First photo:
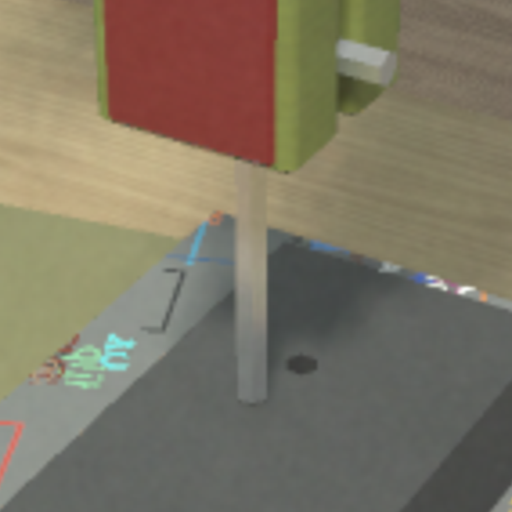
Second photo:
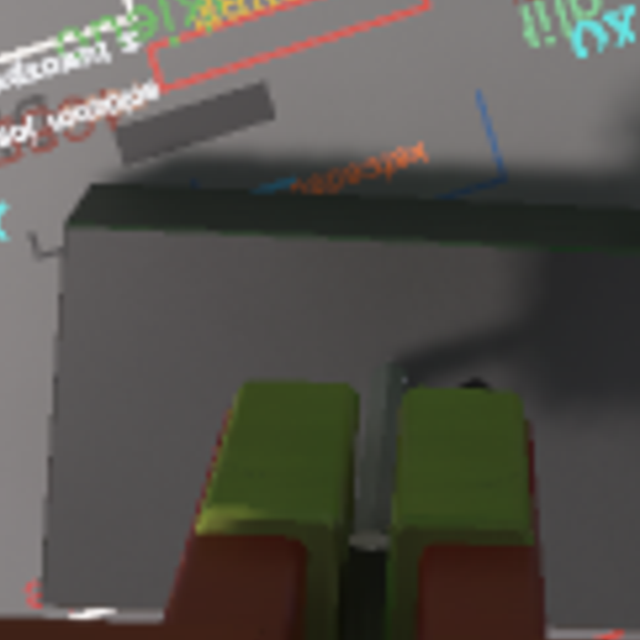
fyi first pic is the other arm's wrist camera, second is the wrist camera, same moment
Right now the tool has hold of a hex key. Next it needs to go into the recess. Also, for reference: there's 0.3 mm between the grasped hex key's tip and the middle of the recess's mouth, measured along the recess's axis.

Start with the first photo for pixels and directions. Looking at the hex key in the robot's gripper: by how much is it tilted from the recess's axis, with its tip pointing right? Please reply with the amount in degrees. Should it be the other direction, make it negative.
0
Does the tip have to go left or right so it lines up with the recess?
Right
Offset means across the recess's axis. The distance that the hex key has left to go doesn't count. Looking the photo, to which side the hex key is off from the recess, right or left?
Left
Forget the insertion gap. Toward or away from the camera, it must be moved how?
Away from the camera
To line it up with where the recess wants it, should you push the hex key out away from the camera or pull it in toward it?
Push out
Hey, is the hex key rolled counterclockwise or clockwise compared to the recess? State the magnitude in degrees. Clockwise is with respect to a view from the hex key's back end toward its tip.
Unclear from this view: somewhere between 19° clockwise and 13° counterclockwise. I'd look again from closer, or from another side.
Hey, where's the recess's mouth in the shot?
(301, 364)
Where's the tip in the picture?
(252, 395)
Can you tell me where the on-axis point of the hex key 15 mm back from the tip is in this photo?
(251, 270)
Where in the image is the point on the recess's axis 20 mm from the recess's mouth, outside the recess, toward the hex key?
(303, 197)
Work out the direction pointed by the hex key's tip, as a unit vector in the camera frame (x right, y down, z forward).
[-0.01, 0.82, 0.57]
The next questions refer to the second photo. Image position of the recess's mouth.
(475, 398)
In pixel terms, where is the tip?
(389, 379)
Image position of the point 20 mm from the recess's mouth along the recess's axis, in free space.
(475, 481)
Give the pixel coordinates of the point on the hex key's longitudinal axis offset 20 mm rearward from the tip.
(380, 460)
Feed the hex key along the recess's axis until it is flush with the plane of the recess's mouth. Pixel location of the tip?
(389, 378)
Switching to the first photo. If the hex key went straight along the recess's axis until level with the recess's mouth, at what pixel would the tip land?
(252, 398)
